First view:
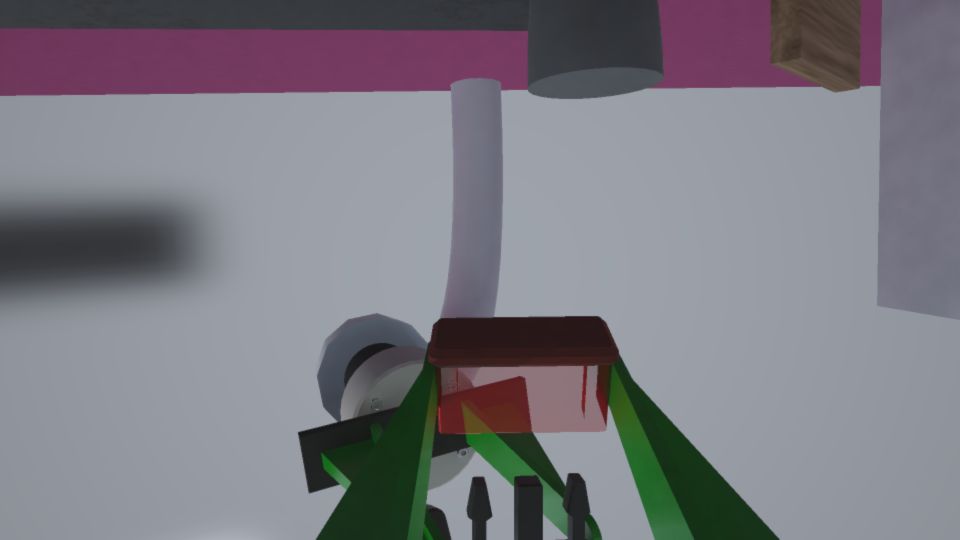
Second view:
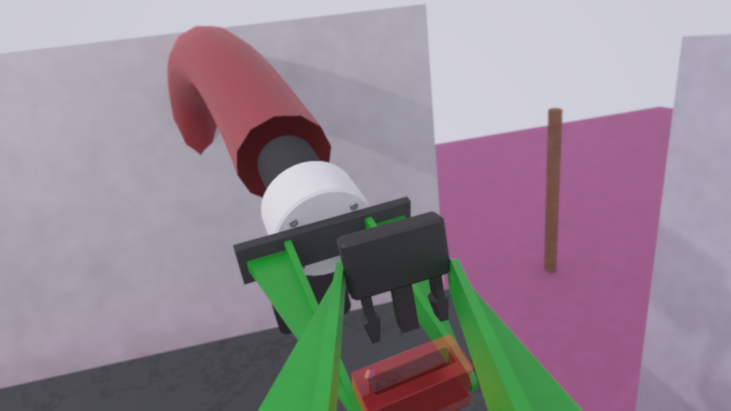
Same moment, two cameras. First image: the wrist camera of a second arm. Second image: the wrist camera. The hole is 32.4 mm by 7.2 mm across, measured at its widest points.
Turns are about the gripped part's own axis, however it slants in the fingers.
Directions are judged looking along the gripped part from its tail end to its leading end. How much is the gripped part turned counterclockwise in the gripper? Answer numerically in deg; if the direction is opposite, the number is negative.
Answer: 14
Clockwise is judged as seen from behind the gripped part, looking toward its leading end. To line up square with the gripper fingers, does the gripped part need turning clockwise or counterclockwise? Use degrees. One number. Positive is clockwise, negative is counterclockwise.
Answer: 14
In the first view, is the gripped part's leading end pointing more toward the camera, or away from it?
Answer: toward
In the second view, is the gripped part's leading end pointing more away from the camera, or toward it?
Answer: away
